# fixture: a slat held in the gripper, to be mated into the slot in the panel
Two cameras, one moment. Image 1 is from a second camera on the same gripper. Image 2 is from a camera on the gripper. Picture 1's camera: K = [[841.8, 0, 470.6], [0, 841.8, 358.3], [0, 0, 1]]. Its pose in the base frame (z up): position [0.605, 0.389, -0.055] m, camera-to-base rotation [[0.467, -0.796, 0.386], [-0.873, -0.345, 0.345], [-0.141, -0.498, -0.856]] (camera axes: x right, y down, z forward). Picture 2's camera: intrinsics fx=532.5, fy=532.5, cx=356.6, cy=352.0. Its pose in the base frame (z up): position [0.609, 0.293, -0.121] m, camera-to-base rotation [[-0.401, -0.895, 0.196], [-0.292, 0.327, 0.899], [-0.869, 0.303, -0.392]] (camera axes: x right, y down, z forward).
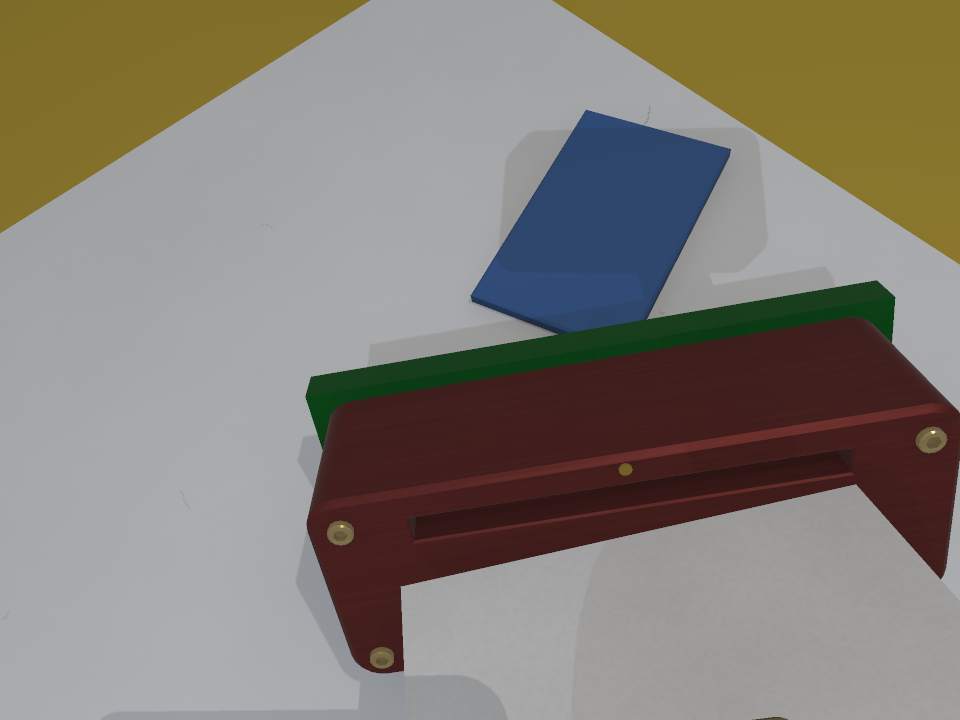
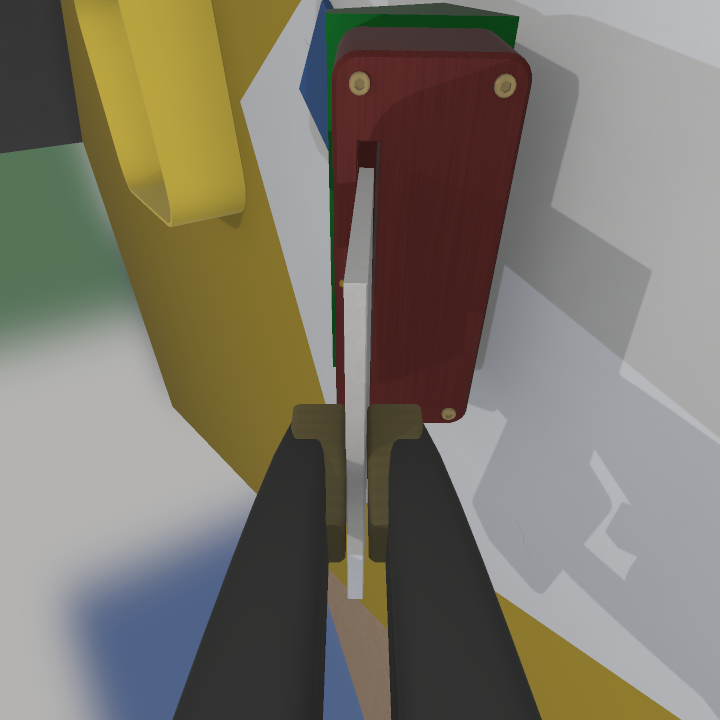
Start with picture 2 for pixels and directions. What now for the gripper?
Swing the slat's tail end 5 degrees away from the viewer, pivoting on its leading end. Shift the slat 1.7 mm toward the viewer. Then slide it straight in.
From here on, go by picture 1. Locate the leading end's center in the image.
[629, 542]
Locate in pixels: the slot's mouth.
[628, 496]
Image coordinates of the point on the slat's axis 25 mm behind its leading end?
[687, 678]
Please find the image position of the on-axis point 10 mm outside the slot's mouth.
[641, 540]
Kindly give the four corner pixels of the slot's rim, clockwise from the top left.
[408, 519], [853, 449], [852, 473], [414, 541]
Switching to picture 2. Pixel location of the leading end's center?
[365, 312]
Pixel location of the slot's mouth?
[365, 283]
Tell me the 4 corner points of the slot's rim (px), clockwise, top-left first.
[357, 141], [380, 142], [370, 385], [354, 384]
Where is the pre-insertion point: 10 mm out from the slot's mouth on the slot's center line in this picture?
[365, 305]
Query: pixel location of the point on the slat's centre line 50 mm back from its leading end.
[355, 470]
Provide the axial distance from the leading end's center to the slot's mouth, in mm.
10.0 mm
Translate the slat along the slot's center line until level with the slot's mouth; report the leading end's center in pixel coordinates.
[364, 289]
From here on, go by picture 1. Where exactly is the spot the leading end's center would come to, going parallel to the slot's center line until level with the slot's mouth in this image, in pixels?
[617, 498]
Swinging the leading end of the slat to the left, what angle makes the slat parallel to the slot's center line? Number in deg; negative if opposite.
-5
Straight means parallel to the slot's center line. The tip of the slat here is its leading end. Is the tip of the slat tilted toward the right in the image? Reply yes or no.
no
